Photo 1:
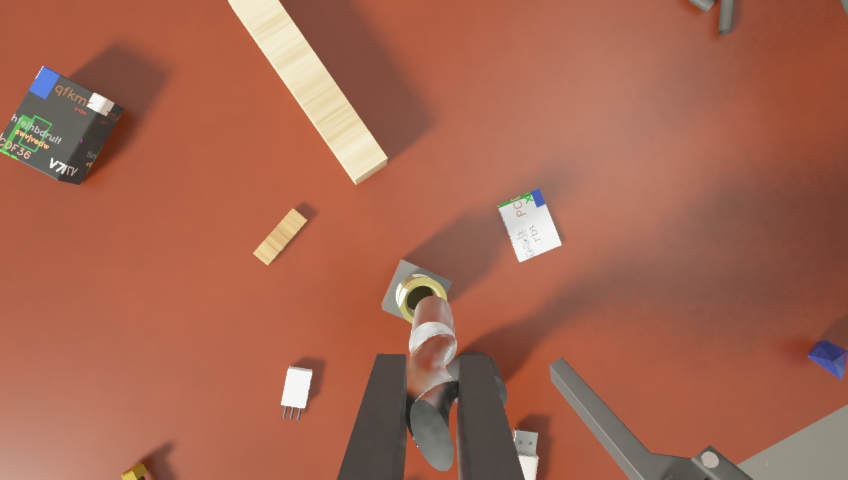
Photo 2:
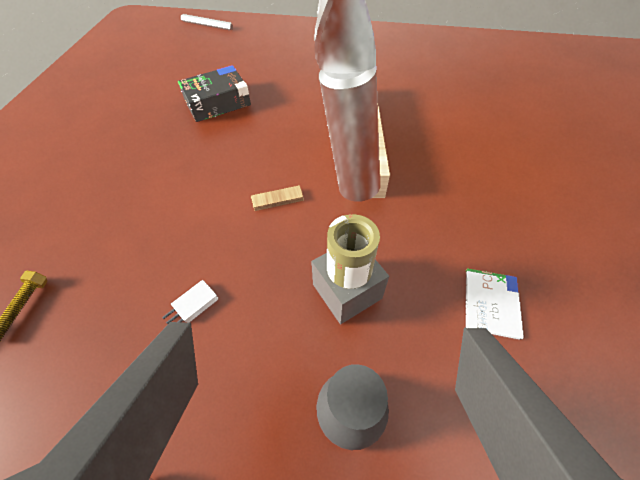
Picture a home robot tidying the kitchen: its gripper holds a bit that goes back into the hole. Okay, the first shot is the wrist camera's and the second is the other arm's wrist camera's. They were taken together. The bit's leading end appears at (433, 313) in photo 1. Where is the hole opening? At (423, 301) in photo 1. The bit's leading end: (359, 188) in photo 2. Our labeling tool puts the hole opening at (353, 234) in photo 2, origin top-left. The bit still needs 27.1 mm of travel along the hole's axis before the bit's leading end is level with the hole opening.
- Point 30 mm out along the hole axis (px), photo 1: (432, 311)
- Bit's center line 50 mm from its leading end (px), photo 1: (432, 358)
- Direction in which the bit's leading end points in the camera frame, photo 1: [0.02, -0.07, 1.00]
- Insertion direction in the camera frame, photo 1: [-0.10, 0.01, 0.99]
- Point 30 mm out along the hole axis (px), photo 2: (359, 179)
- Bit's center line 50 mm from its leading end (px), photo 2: (341, 17)
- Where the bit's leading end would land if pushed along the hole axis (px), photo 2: (354, 237)
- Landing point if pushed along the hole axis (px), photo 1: (425, 303)

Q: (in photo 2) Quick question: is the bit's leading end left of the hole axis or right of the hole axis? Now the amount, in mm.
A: Right, 0.4 mm

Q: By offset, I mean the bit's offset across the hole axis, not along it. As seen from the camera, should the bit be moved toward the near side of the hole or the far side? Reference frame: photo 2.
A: far

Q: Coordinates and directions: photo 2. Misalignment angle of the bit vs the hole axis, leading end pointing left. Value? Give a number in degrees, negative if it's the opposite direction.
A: -9

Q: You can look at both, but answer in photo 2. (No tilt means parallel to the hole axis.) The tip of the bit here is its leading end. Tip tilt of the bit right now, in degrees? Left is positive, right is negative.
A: -9°
